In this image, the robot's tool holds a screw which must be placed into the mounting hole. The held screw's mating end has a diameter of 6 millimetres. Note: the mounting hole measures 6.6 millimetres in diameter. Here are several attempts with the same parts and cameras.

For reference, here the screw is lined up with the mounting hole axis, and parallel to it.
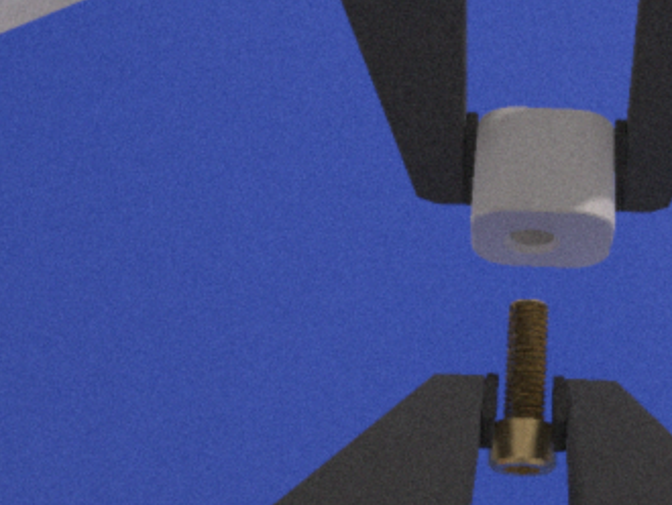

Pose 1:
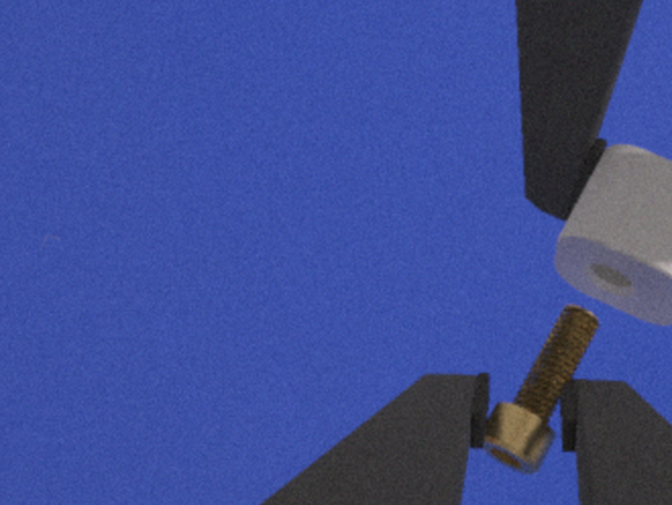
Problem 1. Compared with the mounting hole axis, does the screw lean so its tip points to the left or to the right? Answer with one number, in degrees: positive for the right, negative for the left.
2
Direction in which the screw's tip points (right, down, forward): [0.46, -0.75, 0.48]

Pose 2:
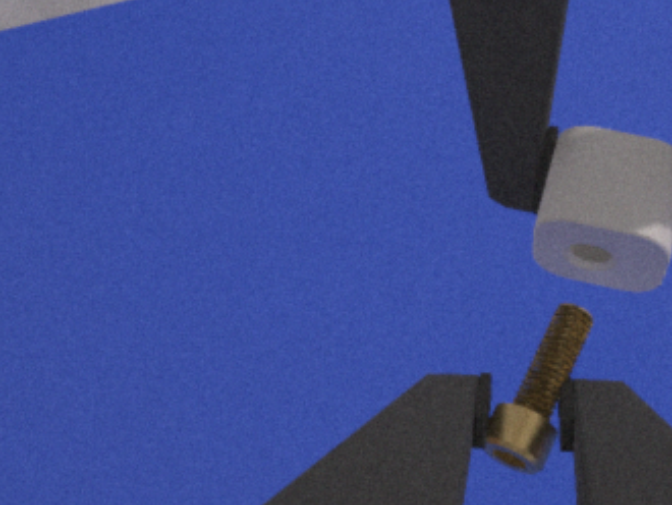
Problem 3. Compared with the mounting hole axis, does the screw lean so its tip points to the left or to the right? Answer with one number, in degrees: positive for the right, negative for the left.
11
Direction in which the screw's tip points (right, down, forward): [0.40, -0.76, 0.51]

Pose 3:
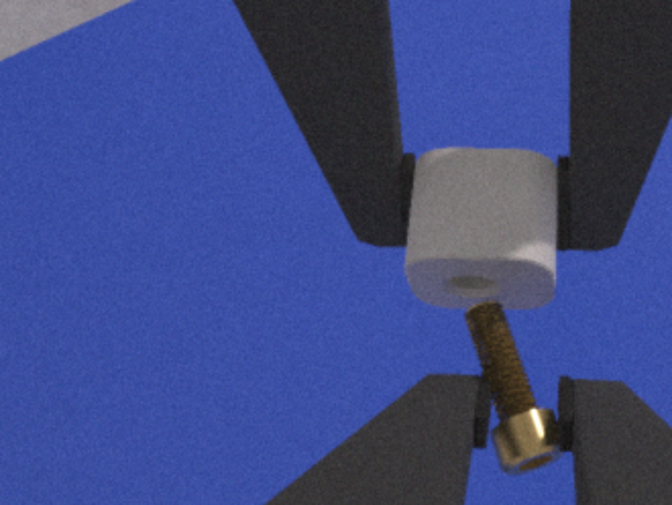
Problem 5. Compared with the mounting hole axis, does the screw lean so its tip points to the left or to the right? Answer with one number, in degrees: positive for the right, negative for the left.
-21
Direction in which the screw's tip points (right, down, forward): [-0.33, -0.82, 0.46]

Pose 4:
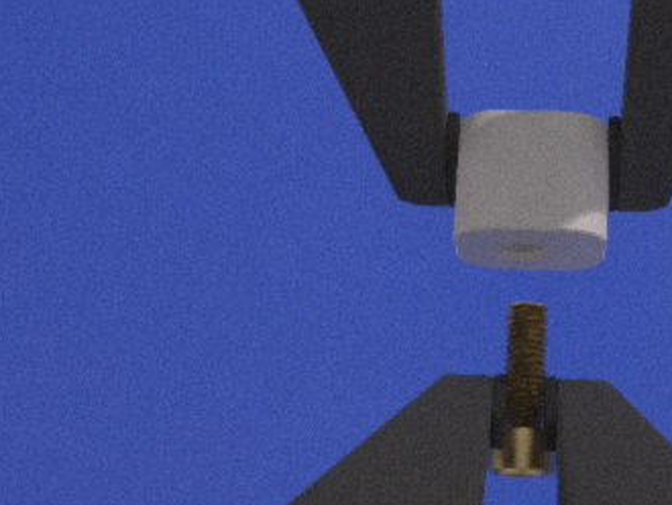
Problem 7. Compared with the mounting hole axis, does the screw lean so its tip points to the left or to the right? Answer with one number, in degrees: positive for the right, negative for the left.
0
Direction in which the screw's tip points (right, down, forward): [0.03, -0.94, 0.35]

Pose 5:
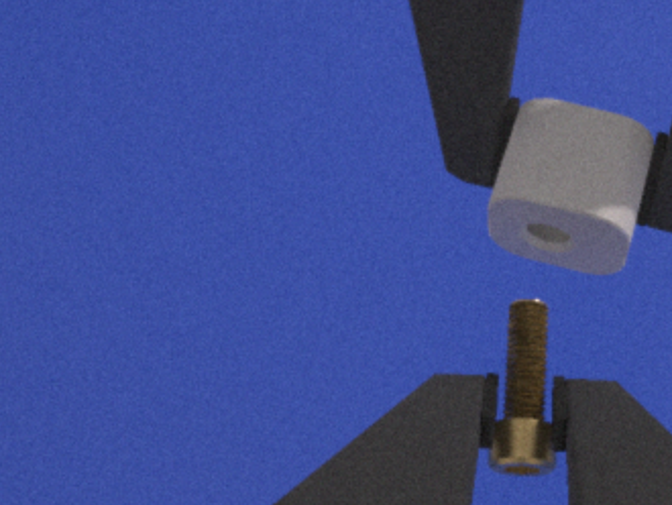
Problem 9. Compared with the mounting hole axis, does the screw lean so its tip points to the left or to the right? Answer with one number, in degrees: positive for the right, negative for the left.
-13
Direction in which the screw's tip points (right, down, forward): [0.03, -0.88, 0.48]

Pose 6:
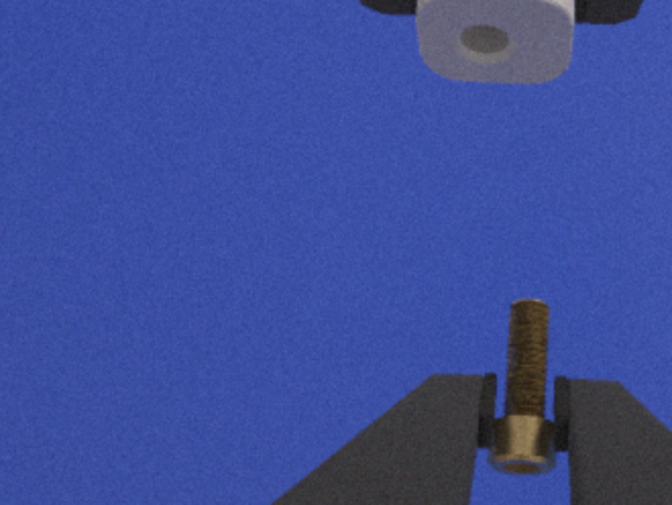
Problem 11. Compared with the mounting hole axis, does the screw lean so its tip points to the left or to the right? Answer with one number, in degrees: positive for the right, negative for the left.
1
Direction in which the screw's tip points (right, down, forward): [0.04, -0.86, 0.51]

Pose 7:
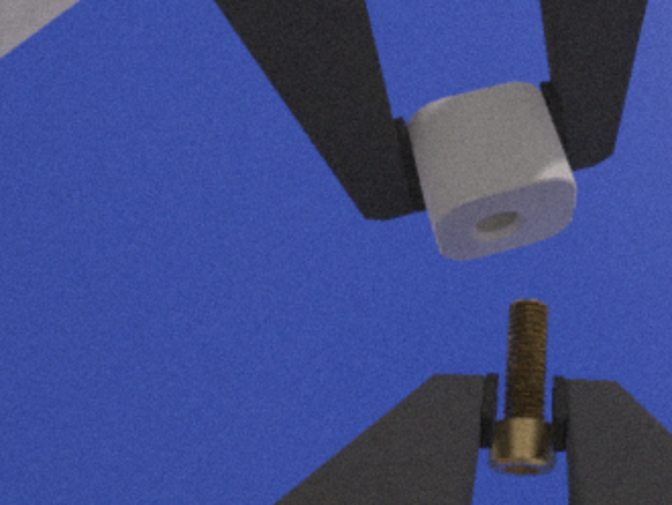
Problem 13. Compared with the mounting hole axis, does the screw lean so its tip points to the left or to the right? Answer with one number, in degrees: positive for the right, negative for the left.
19
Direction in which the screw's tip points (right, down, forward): [0.03, -0.88, 0.48]
